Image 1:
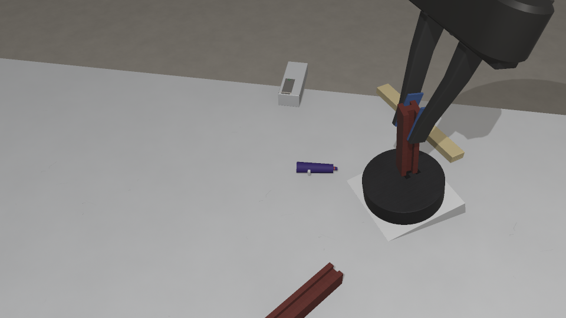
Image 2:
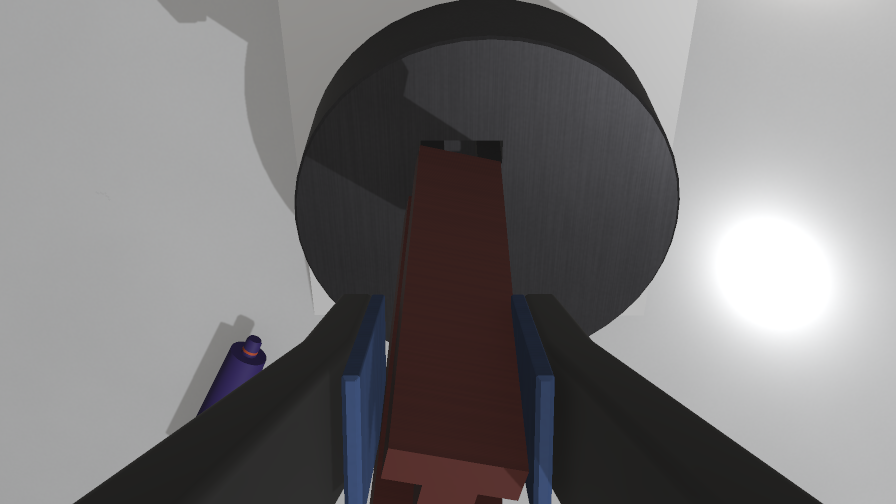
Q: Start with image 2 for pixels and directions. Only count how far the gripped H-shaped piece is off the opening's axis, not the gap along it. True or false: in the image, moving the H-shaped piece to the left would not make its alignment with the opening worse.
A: False

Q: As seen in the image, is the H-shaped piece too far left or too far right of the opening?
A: Too far left

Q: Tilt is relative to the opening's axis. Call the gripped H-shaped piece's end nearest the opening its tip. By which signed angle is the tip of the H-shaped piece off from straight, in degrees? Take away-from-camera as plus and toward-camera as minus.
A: +3°

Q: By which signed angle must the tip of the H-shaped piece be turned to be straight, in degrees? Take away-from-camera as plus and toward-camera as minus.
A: -3°

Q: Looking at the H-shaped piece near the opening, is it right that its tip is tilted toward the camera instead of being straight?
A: No

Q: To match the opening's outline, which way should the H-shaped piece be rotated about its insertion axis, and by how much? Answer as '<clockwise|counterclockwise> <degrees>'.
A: counterclockwise 12

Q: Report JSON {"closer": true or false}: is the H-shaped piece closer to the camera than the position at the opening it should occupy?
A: {"closer": false}

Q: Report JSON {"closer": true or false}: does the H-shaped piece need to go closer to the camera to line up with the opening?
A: {"closer": true}

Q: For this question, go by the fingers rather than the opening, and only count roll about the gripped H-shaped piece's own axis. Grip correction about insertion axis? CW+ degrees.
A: -12°

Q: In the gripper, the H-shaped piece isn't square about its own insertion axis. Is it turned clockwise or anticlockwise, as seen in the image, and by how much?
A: clockwise, 12°
